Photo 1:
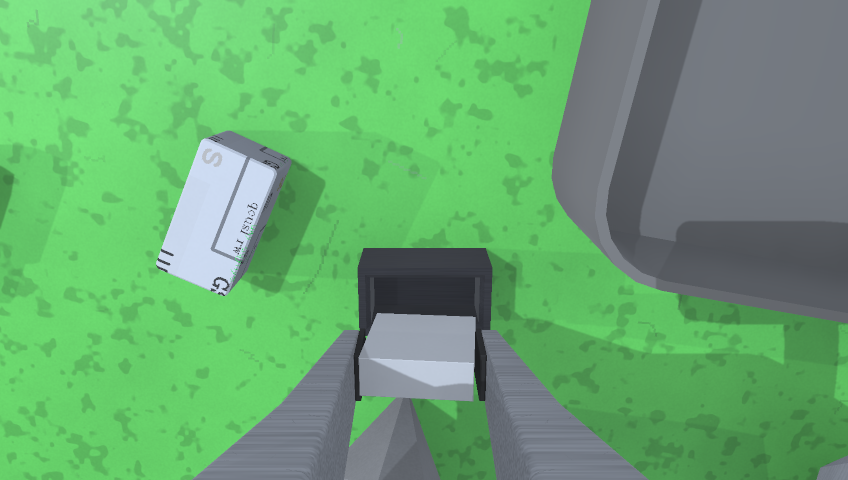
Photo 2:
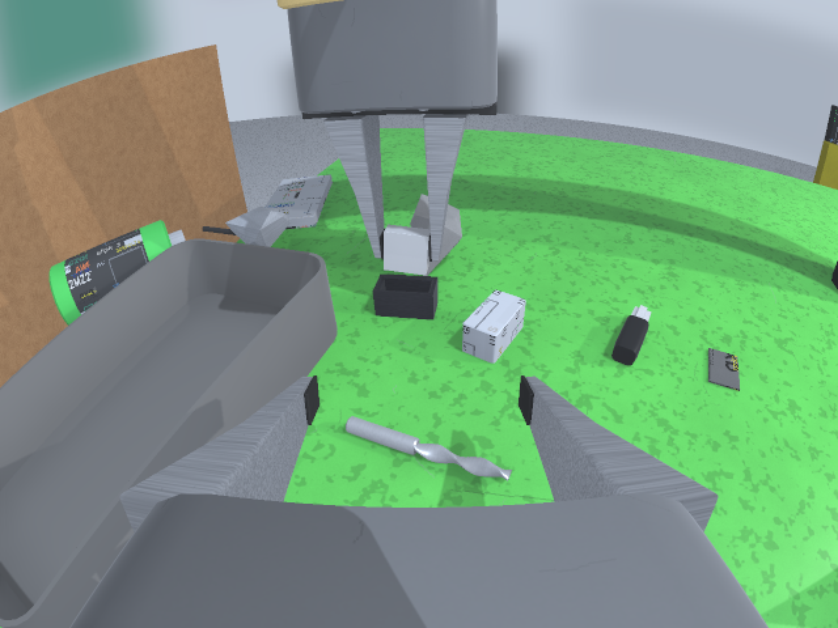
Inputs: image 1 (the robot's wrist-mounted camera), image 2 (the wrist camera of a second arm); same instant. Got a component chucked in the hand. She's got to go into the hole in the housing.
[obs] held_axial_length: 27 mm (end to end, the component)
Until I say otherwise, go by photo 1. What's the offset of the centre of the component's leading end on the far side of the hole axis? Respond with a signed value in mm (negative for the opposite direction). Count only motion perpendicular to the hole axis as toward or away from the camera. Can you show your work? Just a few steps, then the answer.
Photo 1: leading end at (426, 331), hole at (424, 302)
Photo 2: leading end at (406, 268), hole at (405, 283)
Let g be the gap along the axis, d the offset away from photo 1's camera, and s the offset to the right in photo 1
s ≈ 0.2 mm
In photo 1 it looks 7.9 mm out along the axis: 0.37 g + 0.93 d = 7.9
In photo 2 it looks 9.5 mm out along the axis: 0.84 g + 0.53 d + 0.11 s = 9.5
Solving: g = 7.9 mm, d = 5.3 mm
=> 5.3

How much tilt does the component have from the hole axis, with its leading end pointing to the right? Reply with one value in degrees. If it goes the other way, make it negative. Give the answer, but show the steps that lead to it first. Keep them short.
Leading end at (426, 331)
20 mm back along its center line: (418, 365)
If it were straight, that would be at (426, 365)
The difference has a component of 7.9 px to the left
At about 4.1 px/mm, that's 7.9 / 4.1 = 1.9 mm
Its tail end leans asin(1.9 / 20) = 5° that way, so its leading end points to the right
=> 5
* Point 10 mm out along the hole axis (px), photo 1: (425, 316)
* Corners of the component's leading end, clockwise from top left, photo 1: (377, 312), (475, 316), (474, 350), (378, 345)
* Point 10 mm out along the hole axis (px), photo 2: (404, 270)
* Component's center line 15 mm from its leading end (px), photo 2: (407, 247)
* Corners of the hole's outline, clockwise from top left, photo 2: (384, 276), (431, 279), (428, 291), (378, 288)
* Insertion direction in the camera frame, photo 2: [0.04, 0.80, 0.60]
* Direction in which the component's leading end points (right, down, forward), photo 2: [-0.05, 0.79, 0.61]
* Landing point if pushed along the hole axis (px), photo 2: (406, 279)
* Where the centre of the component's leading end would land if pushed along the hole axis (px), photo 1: (425, 319)

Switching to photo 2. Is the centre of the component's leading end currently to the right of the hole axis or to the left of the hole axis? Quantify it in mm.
1.0 mm right

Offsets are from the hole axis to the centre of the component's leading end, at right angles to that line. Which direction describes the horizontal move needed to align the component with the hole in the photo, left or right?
Left
